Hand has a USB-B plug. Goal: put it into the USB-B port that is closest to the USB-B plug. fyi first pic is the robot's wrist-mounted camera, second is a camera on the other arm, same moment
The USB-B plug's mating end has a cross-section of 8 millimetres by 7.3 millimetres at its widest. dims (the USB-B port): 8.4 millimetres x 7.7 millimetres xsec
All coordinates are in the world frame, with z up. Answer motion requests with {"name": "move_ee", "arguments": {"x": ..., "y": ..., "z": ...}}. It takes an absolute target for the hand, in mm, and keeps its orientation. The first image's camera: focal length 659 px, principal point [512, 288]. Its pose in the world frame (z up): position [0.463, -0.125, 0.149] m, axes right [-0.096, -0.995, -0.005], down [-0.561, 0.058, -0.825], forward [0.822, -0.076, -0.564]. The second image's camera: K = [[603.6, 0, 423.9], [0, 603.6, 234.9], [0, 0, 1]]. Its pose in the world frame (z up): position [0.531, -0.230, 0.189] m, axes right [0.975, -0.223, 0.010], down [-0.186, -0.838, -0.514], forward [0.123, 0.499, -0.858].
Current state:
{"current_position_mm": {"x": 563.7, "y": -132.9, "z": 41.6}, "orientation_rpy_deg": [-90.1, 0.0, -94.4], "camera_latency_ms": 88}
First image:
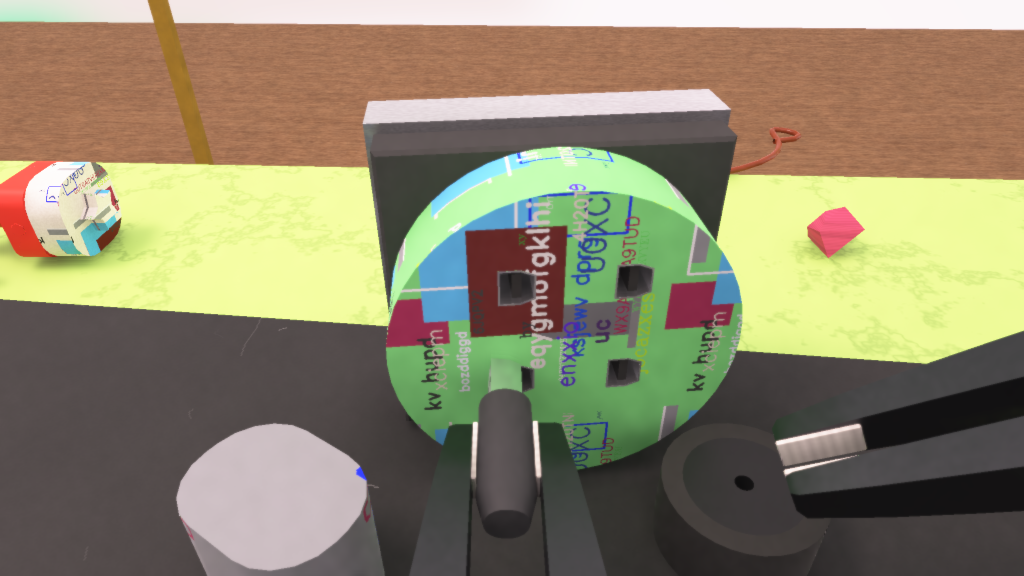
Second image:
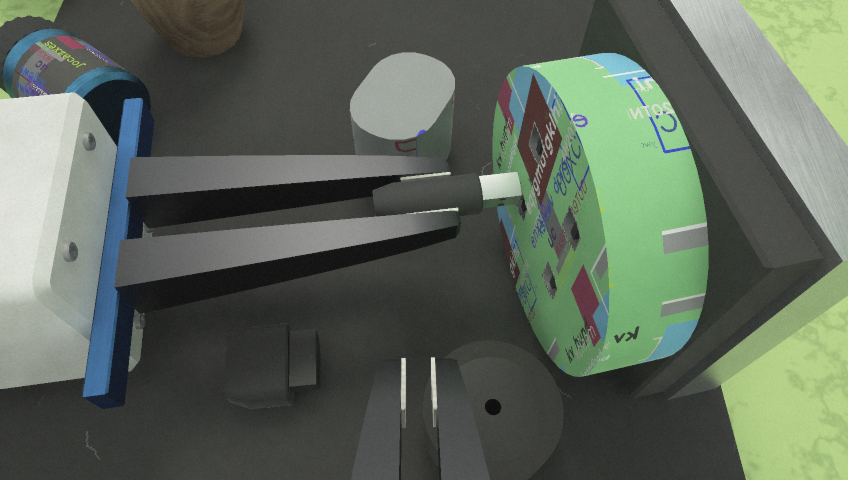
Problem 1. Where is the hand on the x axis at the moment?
563.7
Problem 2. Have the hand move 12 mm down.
{"name": "move_ee", "arguments": {"x": 563.7, "y": -132.9, "z": 29.6}}
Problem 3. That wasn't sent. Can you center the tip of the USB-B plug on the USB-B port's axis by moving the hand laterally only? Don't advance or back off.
{"name": "move_ee", "arguments": {"x": 563.7, "y": -136.0, "z": 38.1}}
